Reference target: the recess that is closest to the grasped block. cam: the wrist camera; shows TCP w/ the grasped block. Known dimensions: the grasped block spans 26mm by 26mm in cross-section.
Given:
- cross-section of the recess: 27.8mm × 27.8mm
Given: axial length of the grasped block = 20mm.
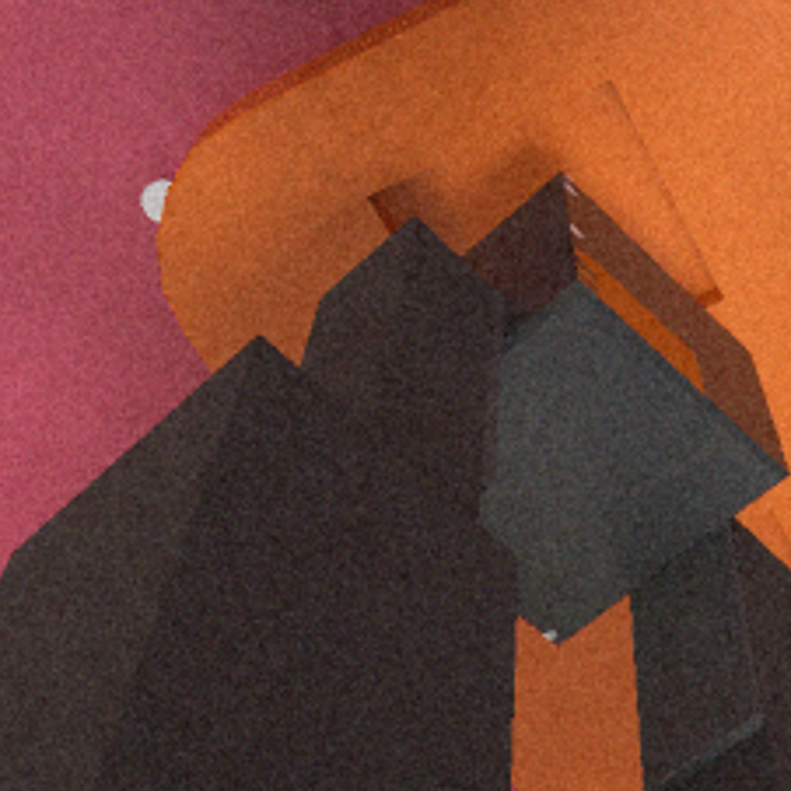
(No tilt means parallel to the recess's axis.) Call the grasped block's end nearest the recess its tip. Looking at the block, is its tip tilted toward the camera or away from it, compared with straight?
toward

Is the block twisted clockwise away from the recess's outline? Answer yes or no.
No

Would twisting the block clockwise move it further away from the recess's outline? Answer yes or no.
No

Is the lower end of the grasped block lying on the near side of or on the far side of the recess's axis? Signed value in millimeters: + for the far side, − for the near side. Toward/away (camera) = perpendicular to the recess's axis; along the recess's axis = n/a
-0.1

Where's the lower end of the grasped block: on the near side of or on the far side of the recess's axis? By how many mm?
0.1 mm to the near side

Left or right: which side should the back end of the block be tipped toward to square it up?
Left

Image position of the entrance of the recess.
(549, 249)

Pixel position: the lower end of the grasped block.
(552, 348)

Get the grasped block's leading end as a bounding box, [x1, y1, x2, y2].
[362, 177, 739, 499]

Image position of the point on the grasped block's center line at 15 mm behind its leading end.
(563, 442)

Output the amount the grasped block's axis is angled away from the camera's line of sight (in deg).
32

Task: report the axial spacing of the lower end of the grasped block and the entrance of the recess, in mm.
21.0

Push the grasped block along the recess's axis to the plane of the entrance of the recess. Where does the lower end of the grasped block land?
(549, 248)

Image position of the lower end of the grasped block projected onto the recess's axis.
(553, 349)

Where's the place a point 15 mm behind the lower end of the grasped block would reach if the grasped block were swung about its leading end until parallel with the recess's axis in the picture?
(555, 437)
